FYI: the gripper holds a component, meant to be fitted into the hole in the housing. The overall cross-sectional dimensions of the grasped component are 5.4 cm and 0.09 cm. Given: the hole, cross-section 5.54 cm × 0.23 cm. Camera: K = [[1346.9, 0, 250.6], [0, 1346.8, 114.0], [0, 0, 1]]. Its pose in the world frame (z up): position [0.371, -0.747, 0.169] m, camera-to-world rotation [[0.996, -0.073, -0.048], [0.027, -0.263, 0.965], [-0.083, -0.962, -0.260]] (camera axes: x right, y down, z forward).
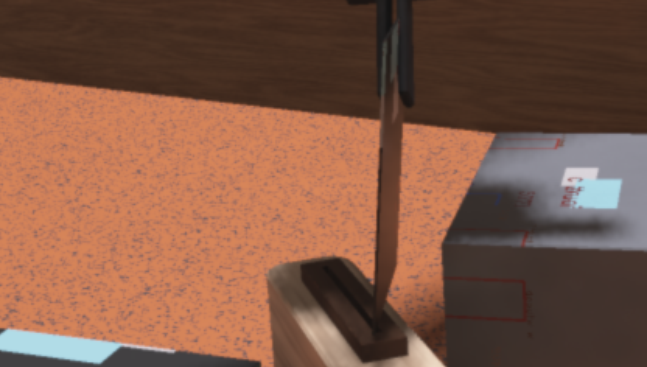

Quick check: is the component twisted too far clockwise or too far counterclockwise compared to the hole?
clockwise
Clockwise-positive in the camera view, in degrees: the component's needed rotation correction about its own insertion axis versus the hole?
-26°
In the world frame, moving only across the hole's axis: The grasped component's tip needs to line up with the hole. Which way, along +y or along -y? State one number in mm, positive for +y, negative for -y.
3.8
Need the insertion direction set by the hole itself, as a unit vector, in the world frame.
[0.00, 0.00, -1.00]
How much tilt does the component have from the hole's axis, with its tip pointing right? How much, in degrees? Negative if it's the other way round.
-5
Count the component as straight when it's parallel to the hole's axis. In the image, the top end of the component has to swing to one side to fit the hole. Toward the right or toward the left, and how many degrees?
Toward the left, 5°
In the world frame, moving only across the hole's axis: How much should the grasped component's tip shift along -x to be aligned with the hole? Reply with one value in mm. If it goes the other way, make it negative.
10.6
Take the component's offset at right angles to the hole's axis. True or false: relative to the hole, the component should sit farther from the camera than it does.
True
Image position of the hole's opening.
[349, 297]
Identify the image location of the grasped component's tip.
[385, 298]
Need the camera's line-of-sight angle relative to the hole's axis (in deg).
67
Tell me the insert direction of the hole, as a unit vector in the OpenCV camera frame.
[0.08, 0.96, 0.26]
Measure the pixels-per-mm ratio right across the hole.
3.3
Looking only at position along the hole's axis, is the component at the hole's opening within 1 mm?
yes
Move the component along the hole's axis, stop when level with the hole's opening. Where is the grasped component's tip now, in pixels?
[385, 299]
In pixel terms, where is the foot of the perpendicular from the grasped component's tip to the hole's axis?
[349, 295]
